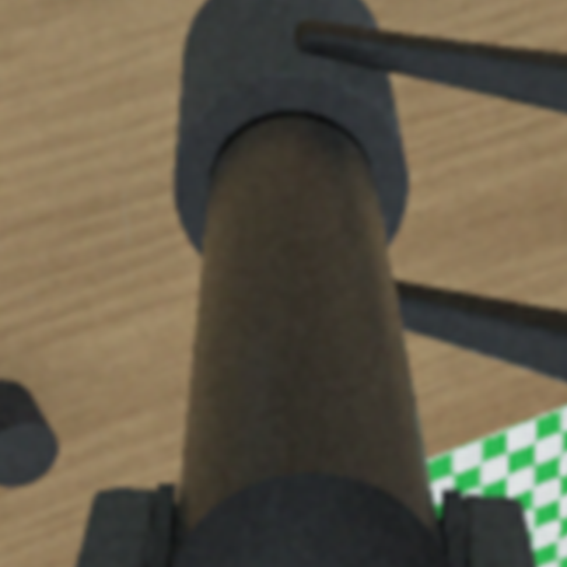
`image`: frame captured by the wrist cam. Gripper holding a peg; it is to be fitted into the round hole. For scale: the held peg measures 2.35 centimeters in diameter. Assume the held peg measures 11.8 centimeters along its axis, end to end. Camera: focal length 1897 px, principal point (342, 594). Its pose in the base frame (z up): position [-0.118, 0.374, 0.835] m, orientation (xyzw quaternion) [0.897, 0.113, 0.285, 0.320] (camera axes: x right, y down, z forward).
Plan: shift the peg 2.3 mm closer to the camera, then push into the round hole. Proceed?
Not yet. That move goes the wrong way. Swing the peg's back end 7° farther from the camera, pivoting on its tip. Shift the peg 2.3 mm farther from the camera. Then guide it straight in.
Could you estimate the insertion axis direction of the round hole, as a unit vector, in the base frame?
[0.43, 0.00, -0.90]
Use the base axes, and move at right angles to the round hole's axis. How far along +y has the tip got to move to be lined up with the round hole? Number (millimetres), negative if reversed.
-2.2
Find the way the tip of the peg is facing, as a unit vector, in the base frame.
[0.48, -0.11, -0.87]
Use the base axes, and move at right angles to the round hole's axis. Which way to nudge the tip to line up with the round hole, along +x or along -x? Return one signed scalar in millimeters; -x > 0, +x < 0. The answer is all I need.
-0.8
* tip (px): (293, 201)
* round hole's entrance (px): (291, 190)
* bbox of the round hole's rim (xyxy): [208, 109, 374, 266]
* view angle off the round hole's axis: 23°
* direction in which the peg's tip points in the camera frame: [-0.04, -0.46, 0.88]
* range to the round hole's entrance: 27.7 cm
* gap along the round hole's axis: 9.8 mm
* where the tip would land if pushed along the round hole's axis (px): (291, 174)
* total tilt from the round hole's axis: 7°
